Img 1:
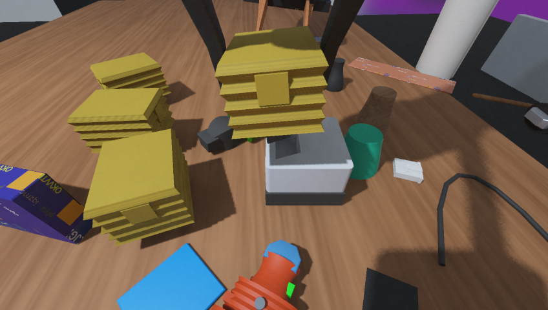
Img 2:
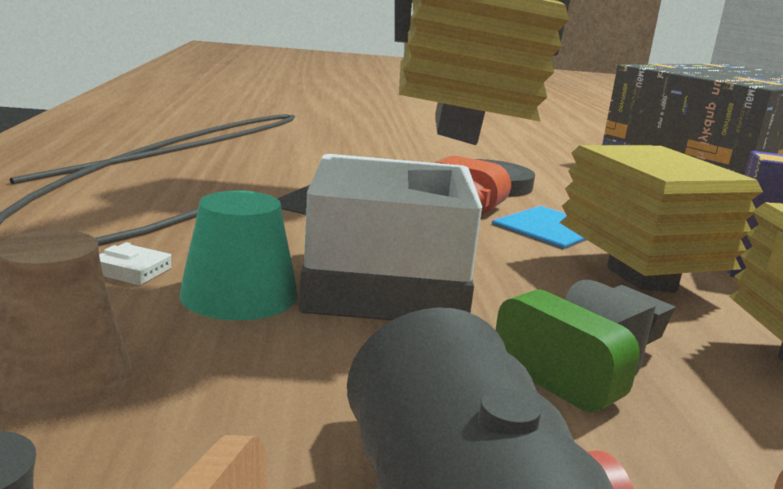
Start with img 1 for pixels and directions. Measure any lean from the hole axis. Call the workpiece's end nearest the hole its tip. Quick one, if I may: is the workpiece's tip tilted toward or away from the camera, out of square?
Toward
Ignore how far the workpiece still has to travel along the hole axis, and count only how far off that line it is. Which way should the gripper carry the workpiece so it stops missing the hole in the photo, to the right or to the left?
It should carry it to the right.
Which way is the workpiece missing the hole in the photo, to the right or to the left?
It's missing it to the left.
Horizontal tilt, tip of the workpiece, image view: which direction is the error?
Right
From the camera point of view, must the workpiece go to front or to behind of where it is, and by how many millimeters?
To behind, 8.4 mm
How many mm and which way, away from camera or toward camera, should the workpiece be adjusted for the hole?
8.4 mm away from the camera.
